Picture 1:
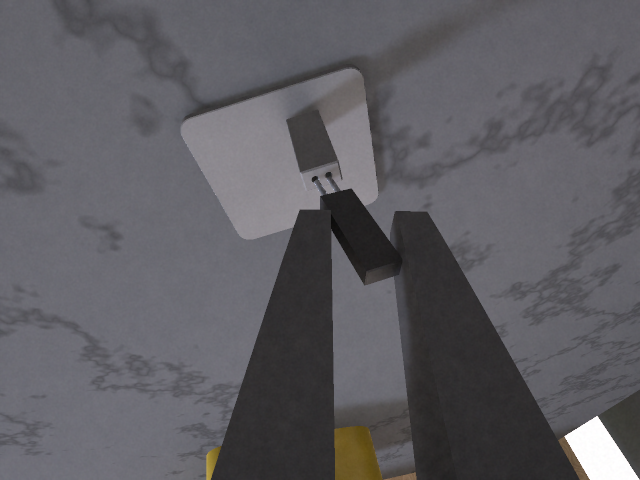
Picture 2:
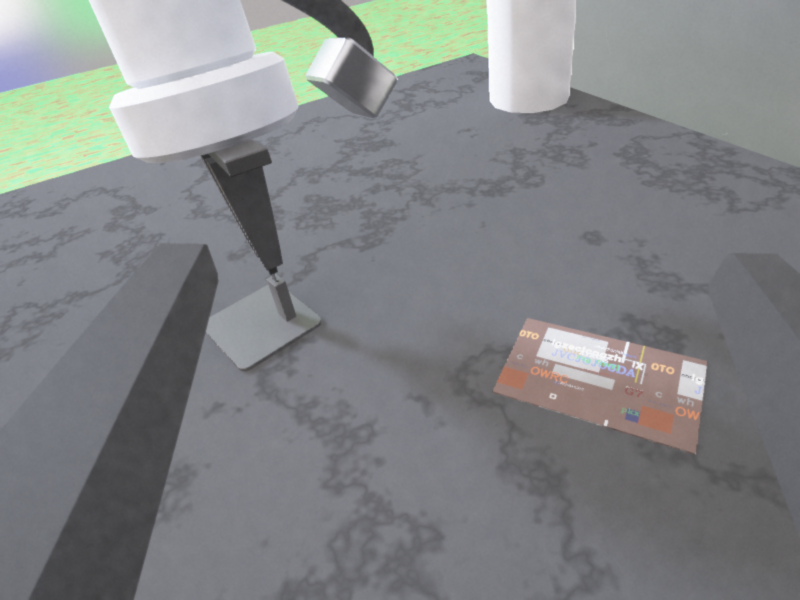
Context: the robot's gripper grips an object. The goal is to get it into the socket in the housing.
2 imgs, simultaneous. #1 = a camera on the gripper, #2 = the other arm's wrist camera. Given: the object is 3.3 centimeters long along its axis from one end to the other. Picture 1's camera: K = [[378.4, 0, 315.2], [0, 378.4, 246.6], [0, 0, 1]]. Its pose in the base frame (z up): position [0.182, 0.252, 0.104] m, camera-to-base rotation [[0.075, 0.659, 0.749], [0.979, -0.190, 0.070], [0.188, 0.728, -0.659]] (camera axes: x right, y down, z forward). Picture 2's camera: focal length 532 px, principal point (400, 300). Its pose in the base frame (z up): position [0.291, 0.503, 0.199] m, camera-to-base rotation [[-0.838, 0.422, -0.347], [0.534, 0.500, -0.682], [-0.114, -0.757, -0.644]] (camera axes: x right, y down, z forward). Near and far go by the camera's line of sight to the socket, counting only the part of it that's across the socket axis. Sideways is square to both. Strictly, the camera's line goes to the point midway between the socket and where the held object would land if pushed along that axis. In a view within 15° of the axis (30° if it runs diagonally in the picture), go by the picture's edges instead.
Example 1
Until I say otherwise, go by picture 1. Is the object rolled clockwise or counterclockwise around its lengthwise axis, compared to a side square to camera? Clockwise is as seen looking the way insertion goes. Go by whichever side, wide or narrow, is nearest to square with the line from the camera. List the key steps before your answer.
Across its tip, its midline runs from (314, 182) to (331, 178)
Square to the camera, that would run from (315, 185) to (331, 174)
So it's rolled about 27° clockwise
Final answer: Clockwise

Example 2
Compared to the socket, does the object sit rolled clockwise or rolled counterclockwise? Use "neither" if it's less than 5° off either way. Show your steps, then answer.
Across its tip, its midline runs from (314, 182) to (331, 178)
Matched to the socket, that would run from (314, 184) to (331, 176)
So it's rolled about 13° clockwise
Final answer: Clockwise

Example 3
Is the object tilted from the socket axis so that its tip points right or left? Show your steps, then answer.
Tip at (323, 180)
30 mm back along its center line: (378, 264)
If it were straight, that would be at (353, 271)
The difference has a component of 26.3 px right
At about 5.0 px/mm, that's 26.3 / 5.0 = 5.3 mm
Its tail end leans asin(5.3 / 30) = 10° that way, so its tip points left
Final answer: Left
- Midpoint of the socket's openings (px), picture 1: (322, 177)
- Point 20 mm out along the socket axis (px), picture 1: (340, 232)
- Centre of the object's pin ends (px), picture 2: (274, 279)
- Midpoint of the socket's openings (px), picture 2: (275, 279)
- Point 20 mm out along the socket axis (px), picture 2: (265, 249)
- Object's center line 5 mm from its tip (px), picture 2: (272, 272)
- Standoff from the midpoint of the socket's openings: 0.6 mm
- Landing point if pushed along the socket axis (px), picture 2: (274, 280)
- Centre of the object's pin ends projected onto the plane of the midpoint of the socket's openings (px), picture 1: (322, 178)
